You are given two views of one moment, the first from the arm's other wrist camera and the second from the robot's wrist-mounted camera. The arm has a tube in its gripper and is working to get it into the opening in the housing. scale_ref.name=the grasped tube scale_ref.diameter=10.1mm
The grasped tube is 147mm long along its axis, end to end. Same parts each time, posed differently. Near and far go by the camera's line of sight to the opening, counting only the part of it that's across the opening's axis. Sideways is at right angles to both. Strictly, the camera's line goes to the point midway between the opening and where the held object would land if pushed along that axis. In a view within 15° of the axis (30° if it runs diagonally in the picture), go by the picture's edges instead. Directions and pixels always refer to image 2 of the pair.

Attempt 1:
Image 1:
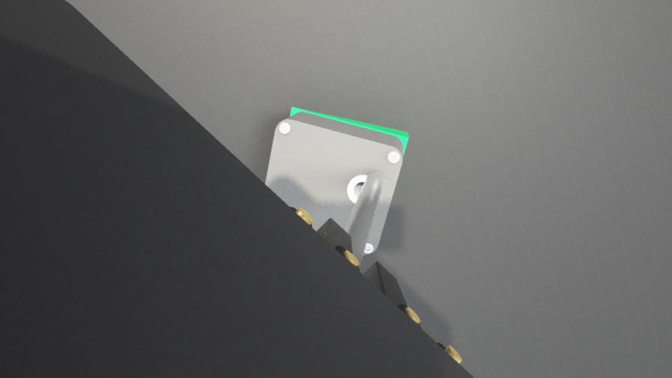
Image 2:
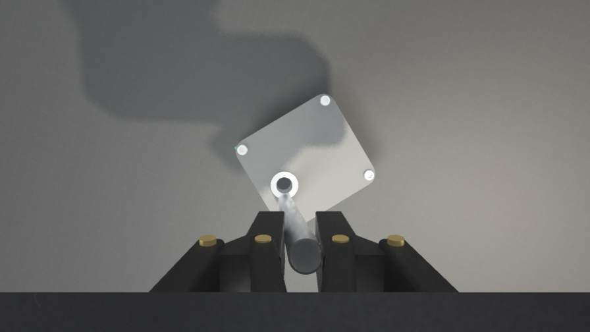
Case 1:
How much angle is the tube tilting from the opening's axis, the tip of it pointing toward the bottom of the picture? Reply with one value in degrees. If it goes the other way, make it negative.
1.0

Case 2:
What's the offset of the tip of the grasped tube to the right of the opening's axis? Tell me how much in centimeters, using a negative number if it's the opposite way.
0.04

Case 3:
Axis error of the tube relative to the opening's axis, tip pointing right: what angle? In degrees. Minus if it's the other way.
-0.8

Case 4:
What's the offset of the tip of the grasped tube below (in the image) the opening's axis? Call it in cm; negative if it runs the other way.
1.09
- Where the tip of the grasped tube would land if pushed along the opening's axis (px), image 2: (285, 201)
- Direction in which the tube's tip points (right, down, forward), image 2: [-0.07, -0.01, 1.00]
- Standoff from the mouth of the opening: 0.03 cm

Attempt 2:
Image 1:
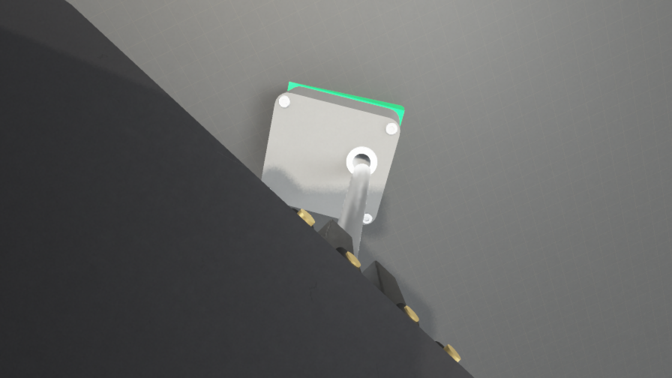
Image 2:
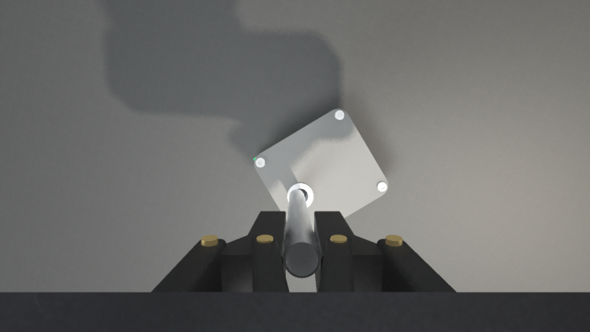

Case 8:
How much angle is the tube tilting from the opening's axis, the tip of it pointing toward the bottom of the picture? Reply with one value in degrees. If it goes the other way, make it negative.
-0.7

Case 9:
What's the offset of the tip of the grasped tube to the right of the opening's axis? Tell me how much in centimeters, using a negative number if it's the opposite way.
-0.26

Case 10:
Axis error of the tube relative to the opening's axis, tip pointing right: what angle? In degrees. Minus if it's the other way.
-0.2

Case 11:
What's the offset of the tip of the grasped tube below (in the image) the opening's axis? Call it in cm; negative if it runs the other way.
-0.10
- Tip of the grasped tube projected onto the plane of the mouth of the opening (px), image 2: (296, 194)
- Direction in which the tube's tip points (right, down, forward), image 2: [-0.01, -0.04, 1.00]
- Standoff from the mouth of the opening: 1.18 cm

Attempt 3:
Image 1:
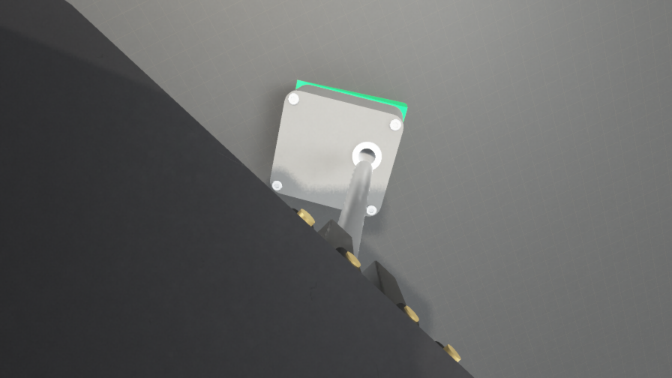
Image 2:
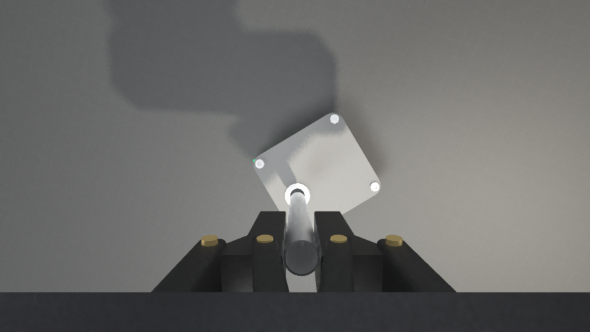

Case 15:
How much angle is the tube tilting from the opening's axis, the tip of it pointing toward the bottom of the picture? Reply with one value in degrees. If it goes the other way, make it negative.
0.0

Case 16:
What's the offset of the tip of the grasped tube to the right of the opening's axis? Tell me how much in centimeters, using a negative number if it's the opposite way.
0.00

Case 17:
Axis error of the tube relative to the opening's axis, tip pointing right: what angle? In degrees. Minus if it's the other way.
0.0

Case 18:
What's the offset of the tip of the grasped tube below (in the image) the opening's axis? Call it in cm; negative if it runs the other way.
0.00
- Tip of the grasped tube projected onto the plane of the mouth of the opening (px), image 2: (297, 195)
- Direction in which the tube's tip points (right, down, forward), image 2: [0.00, -0.02, 1.00]
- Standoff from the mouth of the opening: 2.65 cm

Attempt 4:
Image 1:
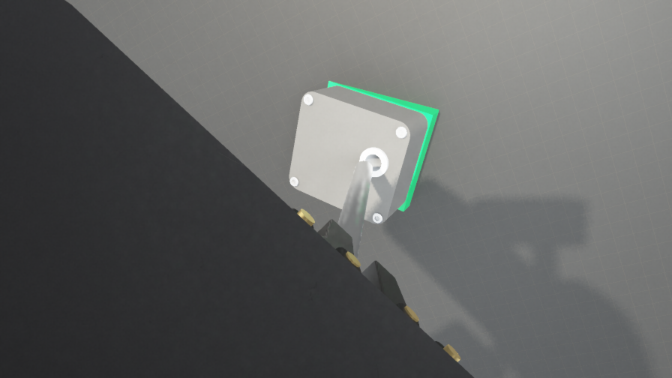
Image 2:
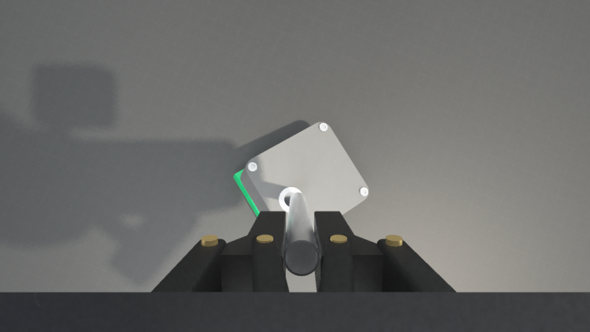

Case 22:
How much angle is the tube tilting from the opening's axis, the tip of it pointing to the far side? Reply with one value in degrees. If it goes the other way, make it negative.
20.3

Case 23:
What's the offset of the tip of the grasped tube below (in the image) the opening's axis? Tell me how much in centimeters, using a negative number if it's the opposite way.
0.22

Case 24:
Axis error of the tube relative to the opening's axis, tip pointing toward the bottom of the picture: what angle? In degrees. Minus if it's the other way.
-5.3

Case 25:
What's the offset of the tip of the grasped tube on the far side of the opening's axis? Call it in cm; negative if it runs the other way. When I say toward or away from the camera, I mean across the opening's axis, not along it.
-0.22
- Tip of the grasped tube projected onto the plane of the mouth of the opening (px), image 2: (290, 203)
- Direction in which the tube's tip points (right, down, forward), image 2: [0.00, -0.02, 1.00]
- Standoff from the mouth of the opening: 1.90 cm

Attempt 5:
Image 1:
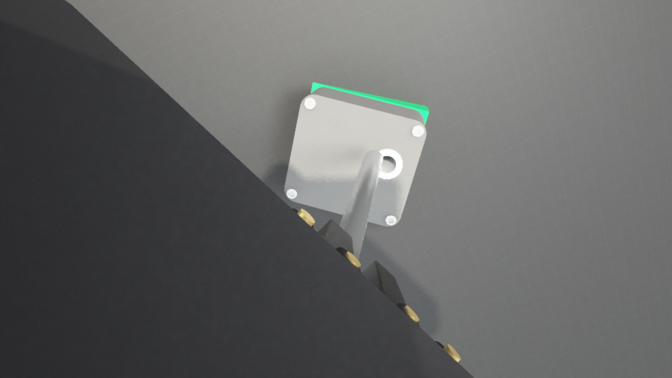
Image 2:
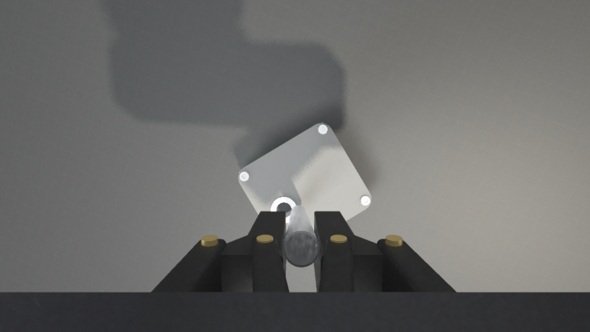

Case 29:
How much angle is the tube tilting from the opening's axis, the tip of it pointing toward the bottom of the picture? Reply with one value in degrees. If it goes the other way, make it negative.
3.1

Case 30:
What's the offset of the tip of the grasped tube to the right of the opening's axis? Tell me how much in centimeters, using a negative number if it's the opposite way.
1.00

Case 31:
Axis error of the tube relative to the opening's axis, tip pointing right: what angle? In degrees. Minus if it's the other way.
0.2

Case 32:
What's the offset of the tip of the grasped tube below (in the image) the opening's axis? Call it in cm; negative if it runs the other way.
0.03
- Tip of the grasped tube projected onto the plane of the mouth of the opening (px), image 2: (298, 210)
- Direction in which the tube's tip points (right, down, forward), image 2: [0.00, 0.05, 1.00]
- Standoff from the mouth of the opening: 1.26 cm

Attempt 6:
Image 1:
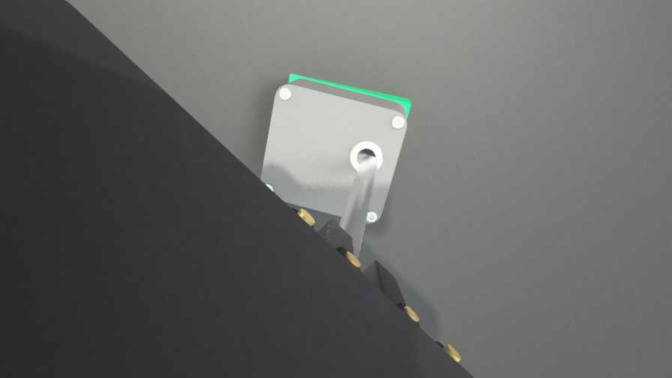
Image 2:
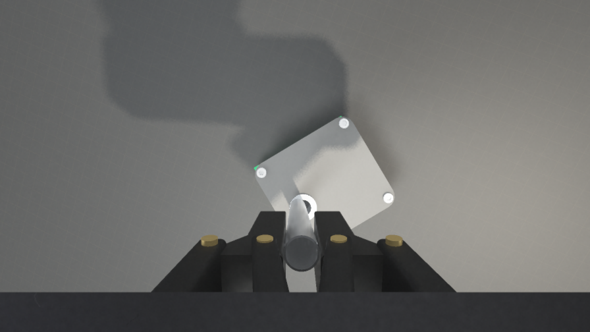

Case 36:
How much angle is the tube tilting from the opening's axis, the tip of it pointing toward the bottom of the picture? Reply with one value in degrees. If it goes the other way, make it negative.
2.1

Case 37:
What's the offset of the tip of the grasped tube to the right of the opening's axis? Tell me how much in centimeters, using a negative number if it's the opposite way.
-0.36

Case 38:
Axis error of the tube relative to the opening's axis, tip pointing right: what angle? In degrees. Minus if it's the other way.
0.0

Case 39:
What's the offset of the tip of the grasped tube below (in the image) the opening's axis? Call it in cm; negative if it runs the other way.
-0.12
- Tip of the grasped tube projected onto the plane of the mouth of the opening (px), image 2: (297, 206)
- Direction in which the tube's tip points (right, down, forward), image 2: [0.00, 0.01, 1.00]
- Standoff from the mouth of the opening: 0.08 cm
